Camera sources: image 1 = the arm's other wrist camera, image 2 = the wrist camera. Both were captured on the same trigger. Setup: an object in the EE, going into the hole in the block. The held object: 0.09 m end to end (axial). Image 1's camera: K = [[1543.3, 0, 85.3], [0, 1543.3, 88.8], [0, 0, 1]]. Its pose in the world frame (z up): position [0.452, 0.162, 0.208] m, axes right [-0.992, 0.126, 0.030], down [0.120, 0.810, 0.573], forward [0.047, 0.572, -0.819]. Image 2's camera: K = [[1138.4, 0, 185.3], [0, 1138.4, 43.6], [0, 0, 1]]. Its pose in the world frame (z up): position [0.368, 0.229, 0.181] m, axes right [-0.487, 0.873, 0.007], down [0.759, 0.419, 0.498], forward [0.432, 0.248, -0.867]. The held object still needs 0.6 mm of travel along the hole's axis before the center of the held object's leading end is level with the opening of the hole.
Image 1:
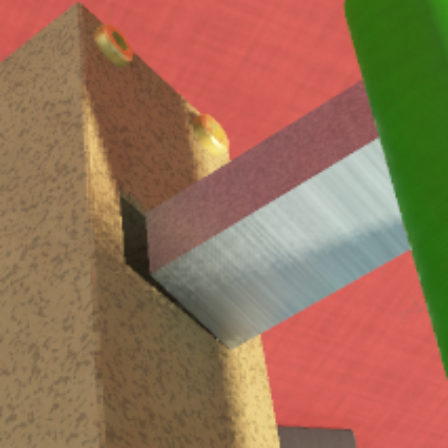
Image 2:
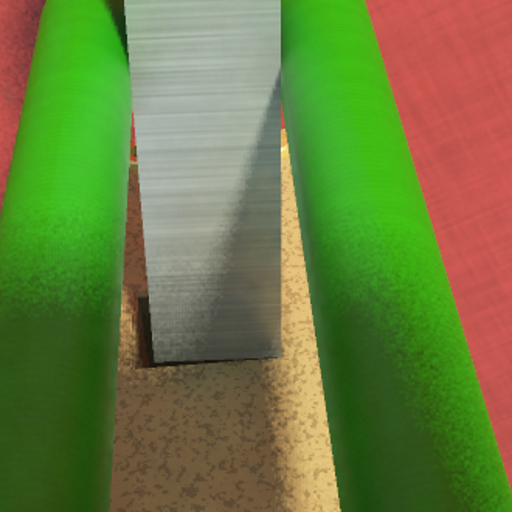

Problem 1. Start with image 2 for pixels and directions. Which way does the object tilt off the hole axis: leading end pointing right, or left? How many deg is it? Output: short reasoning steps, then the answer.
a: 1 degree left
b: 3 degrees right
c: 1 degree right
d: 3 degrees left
Leading end at [216, 328]
30 mm back along its center line: [207, 124]
If it were straight, that would be at [192, 122]
The difference has a component of 14.5 px right
At about 9.29 px/mm, that's 14.5 / 9.29 = 1.6 mm
Its back end leans asin(1.6 / 30) = 3° that way, so its leading end points left
=> d

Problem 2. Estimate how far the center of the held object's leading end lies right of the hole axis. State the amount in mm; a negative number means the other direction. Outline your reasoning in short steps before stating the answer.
Leading end at [216, 328], hole at [205, 322]
Gap along the axis ≈ 0.6 mm
Pushed straight in, it lands at [217, 332]
Its miss has a component of 10.6 px right
Scale that way ≈ 8.2 px/mm
Offset = 10.6 / 8.2 = 1.3 mm
=> 1.3

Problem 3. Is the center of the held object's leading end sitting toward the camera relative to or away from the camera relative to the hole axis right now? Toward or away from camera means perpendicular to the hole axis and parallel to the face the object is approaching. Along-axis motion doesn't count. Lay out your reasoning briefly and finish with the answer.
Image 2: leading end at [216, 328], hole at [205, 322]
Image 1: leading end at [188, 281], hole at [174, 267]
Let g be the gap along the axis, d the offset away from image 2's camera, and s the offset to the right in image 2
s ≈ 1.3 mm
In image 2 it looks -0.8 mm out along the axis: 0.72 g + 0.69 d = -0.8
In image 1 it looks 2.1 mm across the axis (down is positive): -0.64 d + 0.77 s = 2.1
Solving: g = 0.5 mm, d = -1.7 mm
=> Toward

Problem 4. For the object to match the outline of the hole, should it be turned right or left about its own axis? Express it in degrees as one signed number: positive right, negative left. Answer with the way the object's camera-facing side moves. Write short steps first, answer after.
Across its leading end, its midline runs from [154, 330] to [278, 325]
Matched to the hole, that would run from [154, 330] to [278, 325]
So it's rolled about 0°
=> 0

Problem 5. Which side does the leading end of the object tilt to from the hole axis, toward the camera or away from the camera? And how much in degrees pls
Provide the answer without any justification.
Away, 1 degree

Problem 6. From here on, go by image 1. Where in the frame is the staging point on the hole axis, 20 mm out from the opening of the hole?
[315, 172]

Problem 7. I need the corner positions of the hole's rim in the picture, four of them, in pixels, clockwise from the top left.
[122, 191], [216, 272], [227, 345], [128, 262]

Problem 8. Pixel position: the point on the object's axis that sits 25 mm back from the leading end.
[375, 171]

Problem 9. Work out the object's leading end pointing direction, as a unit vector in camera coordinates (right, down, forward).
[-0.78, 0.52, 0.36]

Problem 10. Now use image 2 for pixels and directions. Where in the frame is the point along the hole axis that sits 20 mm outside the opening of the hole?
[189, 192]

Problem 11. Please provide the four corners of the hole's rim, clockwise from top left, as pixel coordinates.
[137, 294], [271, 283], [278, 354], [134, 365]

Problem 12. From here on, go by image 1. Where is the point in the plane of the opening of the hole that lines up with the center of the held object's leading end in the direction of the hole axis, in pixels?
[183, 284]

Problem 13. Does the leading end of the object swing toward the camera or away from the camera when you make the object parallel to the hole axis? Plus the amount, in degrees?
Away, 1 degree
